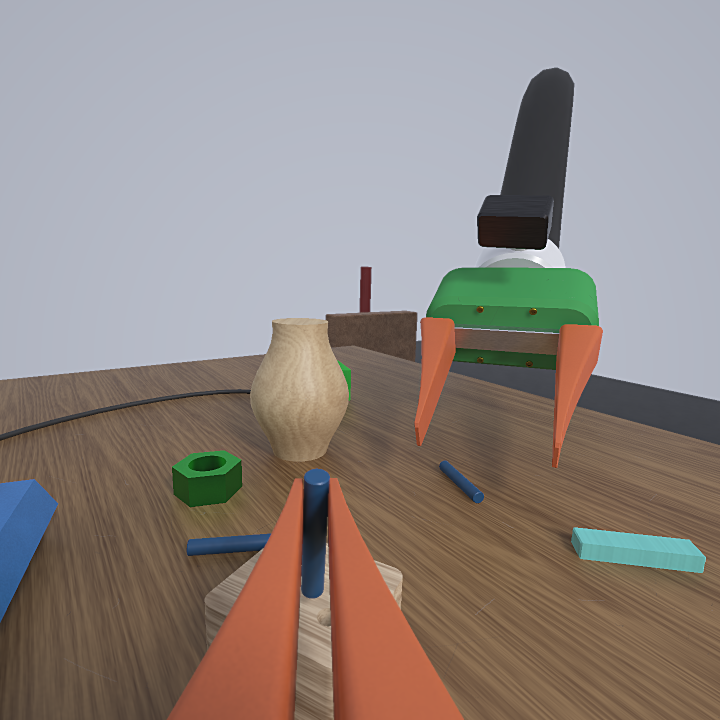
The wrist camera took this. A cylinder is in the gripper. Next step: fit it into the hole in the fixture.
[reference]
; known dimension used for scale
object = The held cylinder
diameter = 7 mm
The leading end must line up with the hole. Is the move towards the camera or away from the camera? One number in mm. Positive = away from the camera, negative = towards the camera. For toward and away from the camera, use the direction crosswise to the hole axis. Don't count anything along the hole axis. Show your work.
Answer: Leading end at (312, 589), hole at (328, 616)
Gap along the axis ≈ 6.3 mm
Pushed straight in, it lands at (312, 607)
Its miss has a component of 10.2 px away from the camera
Scale that way ≈ 2.49 px/mm
Offset = 10.2 / 2.49 = 4.1 mm
Answer: -4.1
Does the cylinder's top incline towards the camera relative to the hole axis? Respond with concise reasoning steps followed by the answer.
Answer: If it were straight, the cylinder would be seen about 51° from end-on
It's seen about 40° from end-on
Its top leans 51 - 40 = 11° towards the camera, so its leading end points away from the camera
Answer: Yes
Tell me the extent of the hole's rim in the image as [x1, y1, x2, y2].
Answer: [316, 607, 340, 626]
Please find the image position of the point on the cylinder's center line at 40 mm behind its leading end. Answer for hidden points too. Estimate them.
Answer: (316, 483)
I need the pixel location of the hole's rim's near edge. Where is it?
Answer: (328, 626)
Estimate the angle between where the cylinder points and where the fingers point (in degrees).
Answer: 81°
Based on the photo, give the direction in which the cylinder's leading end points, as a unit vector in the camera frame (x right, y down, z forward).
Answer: [-0.07, 0.92, 0.38]
